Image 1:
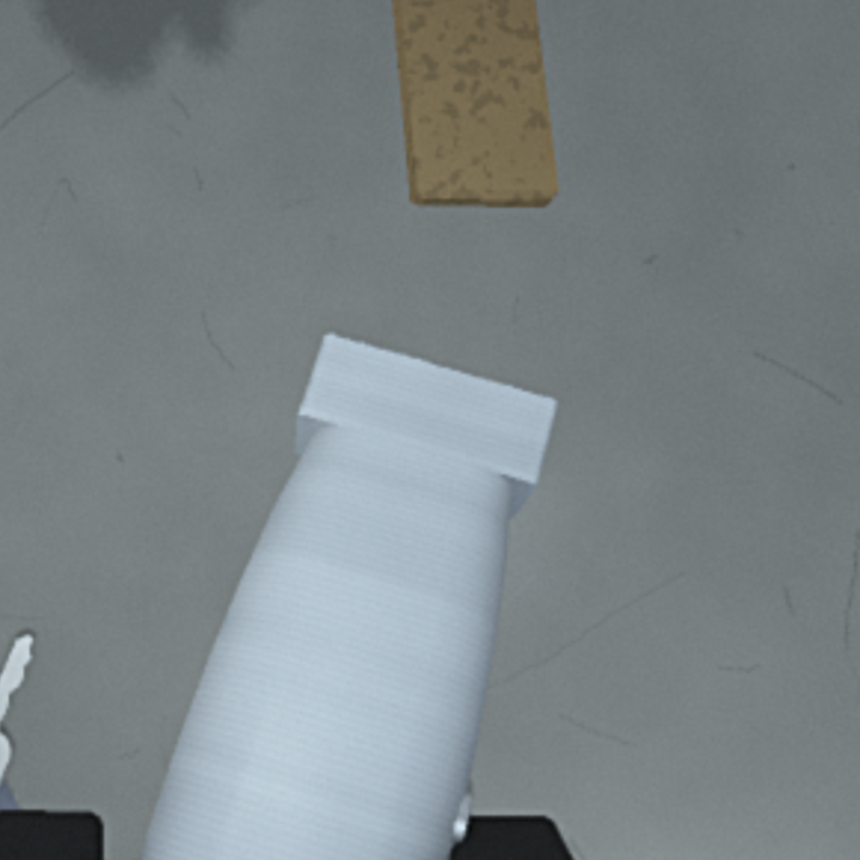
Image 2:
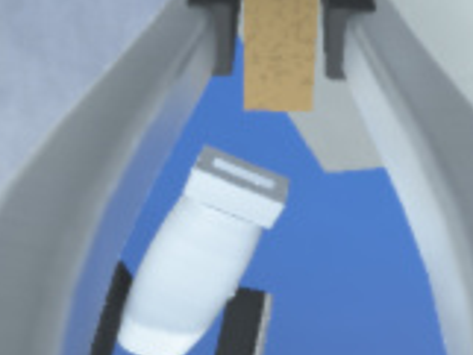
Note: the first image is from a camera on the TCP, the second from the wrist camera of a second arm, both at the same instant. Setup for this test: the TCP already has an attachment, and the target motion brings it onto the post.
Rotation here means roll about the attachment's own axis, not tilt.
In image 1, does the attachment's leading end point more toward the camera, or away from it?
Away
